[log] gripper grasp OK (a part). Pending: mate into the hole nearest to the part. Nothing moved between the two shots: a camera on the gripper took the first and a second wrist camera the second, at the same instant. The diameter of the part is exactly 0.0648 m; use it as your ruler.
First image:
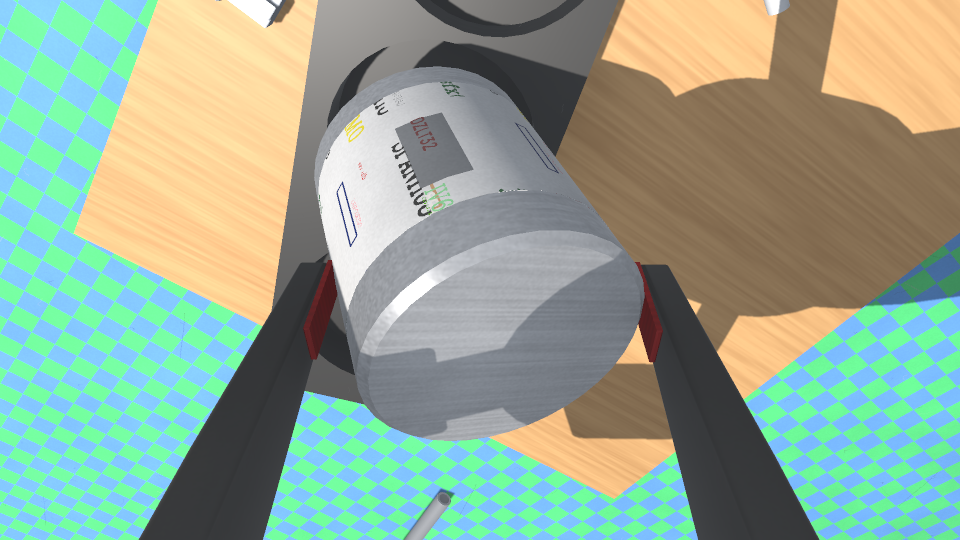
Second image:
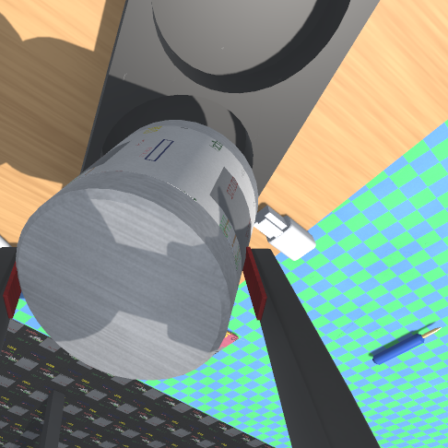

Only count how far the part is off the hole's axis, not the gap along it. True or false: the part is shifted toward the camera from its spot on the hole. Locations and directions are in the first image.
True
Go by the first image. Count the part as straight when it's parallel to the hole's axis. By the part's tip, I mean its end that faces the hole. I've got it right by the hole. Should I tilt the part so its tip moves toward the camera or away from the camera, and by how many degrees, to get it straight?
Tip away from the camera, 6°
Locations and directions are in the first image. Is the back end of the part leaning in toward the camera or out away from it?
away
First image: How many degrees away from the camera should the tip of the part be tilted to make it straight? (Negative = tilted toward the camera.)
6°
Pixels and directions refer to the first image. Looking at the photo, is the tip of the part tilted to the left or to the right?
To the left.
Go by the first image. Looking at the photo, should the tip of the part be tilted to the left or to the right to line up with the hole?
To the right.
